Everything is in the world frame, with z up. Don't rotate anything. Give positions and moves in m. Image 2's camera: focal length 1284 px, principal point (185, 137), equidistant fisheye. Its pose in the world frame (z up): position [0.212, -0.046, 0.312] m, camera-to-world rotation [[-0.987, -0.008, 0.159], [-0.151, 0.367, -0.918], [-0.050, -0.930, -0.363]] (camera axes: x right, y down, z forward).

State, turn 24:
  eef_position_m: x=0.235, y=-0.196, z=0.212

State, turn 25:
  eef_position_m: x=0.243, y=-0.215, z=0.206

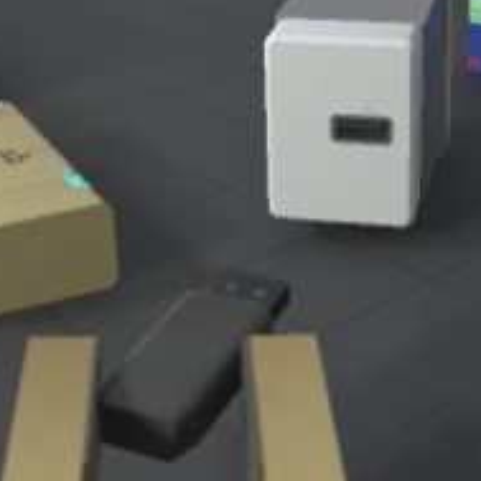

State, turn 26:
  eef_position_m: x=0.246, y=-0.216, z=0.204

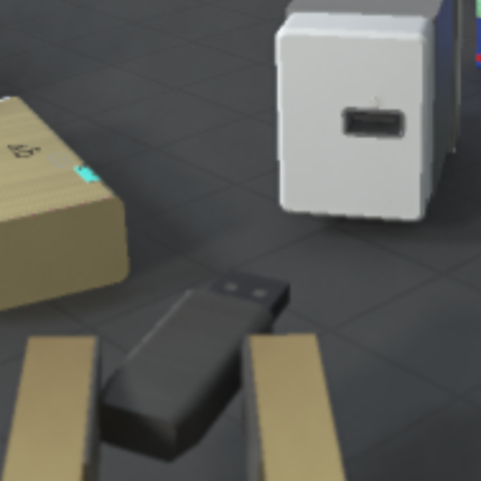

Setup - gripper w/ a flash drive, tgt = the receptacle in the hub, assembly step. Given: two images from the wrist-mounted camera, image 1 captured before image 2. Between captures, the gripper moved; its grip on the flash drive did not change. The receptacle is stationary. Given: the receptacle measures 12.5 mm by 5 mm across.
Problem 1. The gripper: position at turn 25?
x=0.243, y=-0.215, z=0.206
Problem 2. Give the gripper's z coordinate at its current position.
0.204
